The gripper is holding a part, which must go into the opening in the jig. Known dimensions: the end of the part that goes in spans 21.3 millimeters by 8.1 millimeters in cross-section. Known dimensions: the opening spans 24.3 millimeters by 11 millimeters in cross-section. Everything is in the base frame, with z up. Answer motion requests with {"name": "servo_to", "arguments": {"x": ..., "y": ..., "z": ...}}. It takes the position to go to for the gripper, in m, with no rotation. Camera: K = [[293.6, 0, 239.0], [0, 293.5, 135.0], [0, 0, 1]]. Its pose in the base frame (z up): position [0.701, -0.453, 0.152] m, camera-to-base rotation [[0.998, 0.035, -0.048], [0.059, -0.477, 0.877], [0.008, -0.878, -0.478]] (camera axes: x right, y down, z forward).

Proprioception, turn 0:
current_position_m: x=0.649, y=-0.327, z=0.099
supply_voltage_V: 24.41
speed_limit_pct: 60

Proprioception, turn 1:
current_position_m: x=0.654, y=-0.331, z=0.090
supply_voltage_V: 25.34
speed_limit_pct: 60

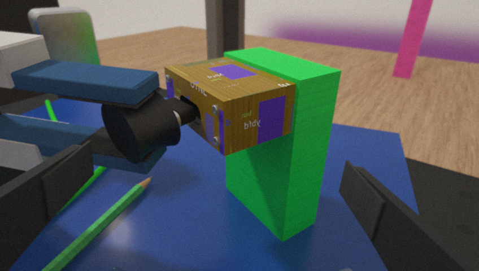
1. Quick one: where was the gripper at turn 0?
x=0.649, y=-0.327, z=0.099
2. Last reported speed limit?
60%
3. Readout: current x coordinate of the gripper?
0.654
